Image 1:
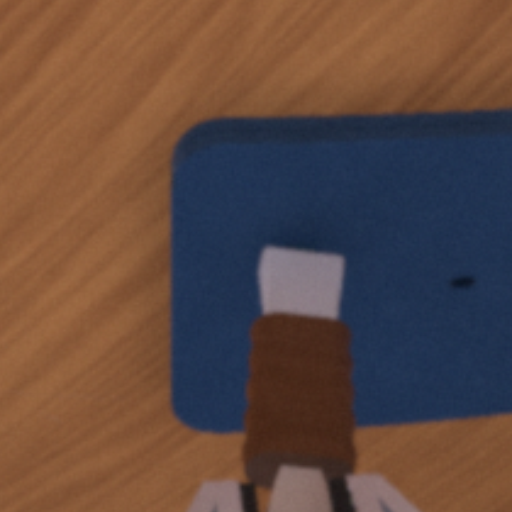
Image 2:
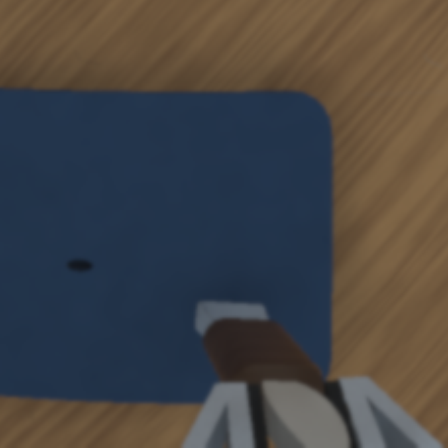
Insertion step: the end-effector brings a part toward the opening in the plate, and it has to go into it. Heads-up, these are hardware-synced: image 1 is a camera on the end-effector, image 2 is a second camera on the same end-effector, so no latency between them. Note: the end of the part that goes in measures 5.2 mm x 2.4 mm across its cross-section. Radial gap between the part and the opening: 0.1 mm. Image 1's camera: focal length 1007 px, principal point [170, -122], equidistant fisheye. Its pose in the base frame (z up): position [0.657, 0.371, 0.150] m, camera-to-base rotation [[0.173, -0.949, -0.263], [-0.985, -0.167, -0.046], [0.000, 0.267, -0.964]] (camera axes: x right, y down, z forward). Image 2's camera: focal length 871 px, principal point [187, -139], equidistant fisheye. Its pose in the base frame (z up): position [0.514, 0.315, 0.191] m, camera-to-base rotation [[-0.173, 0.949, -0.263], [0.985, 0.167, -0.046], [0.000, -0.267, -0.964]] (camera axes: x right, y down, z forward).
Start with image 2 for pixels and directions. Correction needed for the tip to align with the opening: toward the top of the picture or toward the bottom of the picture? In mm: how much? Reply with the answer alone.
Up, 9.8 mm
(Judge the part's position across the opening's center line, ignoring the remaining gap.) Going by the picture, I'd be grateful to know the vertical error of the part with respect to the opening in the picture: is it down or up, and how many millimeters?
Down, 9.8 mm
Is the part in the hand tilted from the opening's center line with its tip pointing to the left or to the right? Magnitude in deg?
Left, 6°
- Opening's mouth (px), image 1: [462, 282]
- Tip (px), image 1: [301, 249]
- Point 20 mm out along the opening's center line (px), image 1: [491, 354]
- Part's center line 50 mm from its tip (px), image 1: [299, 467]
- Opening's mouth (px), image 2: [79, 265]
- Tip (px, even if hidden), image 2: [226, 312]
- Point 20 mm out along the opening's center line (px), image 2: [66, 285]
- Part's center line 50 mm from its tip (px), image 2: [276, 386]
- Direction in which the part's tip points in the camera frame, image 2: [-0.11, 0.27, 0.96]
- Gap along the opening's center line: 0.4 mm
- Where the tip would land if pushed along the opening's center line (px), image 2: [226, 311]
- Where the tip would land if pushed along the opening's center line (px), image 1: [301, 248]
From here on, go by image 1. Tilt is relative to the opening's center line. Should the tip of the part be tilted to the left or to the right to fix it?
The tip should be tilted to the left.
